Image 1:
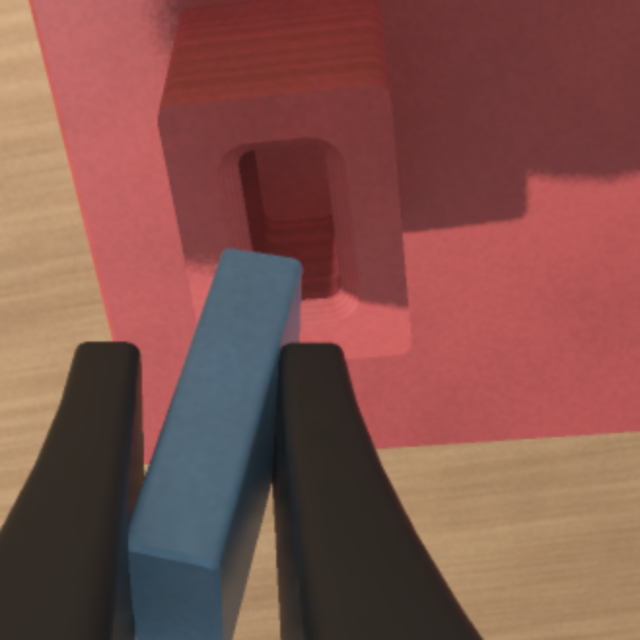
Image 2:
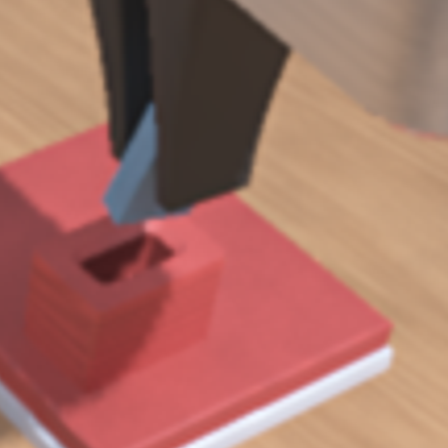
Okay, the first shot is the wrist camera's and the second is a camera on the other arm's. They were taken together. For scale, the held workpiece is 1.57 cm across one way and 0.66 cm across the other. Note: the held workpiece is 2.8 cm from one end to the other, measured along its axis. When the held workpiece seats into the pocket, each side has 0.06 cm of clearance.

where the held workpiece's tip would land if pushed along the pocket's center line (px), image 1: [266, 237]
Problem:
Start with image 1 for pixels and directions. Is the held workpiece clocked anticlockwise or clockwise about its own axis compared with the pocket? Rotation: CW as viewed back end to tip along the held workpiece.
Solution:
clockwise
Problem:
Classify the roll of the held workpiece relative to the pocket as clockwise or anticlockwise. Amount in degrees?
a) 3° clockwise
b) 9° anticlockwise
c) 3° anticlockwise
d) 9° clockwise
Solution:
d
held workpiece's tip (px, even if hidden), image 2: [144, 208]
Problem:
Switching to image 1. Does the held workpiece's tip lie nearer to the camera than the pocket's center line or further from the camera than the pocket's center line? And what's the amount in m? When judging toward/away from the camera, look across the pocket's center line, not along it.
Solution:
further, 0.0001 m
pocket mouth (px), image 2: [129, 251]
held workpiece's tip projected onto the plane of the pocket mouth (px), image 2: [135, 258]
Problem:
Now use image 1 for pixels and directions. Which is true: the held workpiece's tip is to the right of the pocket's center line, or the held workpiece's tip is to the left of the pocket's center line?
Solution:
left
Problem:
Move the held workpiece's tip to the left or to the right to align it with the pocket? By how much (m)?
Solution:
right, 0.0022 m
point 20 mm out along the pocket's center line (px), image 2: [144, 163]
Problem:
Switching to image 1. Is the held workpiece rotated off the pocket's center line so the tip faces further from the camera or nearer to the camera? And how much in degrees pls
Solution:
nearer, 11°
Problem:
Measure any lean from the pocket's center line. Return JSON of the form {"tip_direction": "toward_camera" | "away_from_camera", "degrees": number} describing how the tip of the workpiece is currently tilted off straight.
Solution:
{"tip_direction": "toward_camera", "degrees": 11}
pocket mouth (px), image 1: [290, 237]
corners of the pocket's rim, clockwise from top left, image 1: [235, 162], [323, 153], [342, 308], [260, 314]
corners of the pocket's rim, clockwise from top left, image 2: [78, 255], [152, 222], [180, 247], [105, 280]
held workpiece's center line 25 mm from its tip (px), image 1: [185, 579]
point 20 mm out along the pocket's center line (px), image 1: [286, 381]
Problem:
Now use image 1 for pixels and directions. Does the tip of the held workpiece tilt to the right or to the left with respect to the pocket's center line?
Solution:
right
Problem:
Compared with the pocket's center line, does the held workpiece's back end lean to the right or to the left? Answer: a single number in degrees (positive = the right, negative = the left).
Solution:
-10
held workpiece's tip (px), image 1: [262, 316]
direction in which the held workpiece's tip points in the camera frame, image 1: [0.24, -0.67, 0.70]
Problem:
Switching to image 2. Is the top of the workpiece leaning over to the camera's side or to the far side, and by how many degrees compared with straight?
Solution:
To the camera's side, 2 degrees.
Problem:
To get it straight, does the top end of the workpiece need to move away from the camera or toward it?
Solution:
Away
